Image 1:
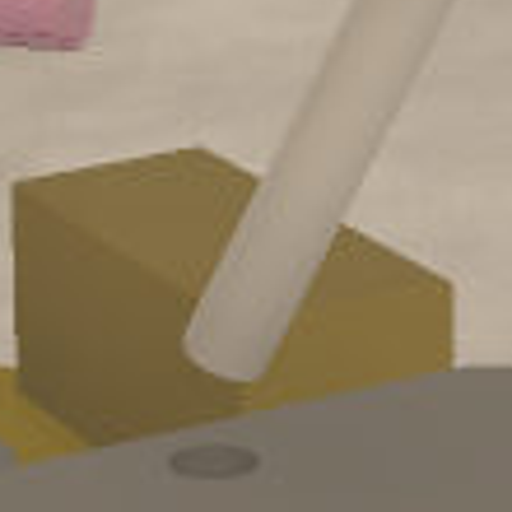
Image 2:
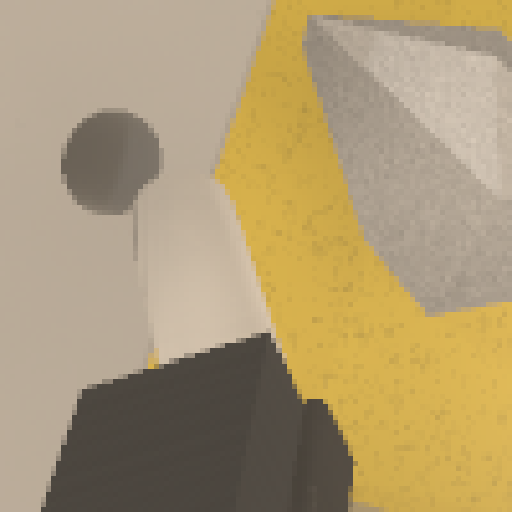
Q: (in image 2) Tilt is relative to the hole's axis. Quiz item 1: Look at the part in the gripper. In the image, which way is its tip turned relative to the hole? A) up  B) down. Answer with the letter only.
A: A
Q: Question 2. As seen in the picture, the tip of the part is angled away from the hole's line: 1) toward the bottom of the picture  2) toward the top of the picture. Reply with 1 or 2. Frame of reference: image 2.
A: 2
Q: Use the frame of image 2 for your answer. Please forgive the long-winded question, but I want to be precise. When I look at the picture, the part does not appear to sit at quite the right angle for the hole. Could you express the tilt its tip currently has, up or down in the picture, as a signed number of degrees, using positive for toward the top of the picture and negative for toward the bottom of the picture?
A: +19.0°
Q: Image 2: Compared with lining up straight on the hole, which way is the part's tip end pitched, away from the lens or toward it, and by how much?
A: Away from the lens, 15.9°
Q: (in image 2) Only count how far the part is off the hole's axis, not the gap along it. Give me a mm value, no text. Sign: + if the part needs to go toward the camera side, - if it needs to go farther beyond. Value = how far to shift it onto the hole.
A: 3.6
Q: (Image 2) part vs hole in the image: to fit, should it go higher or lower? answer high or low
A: high
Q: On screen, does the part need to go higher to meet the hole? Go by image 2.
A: Yes
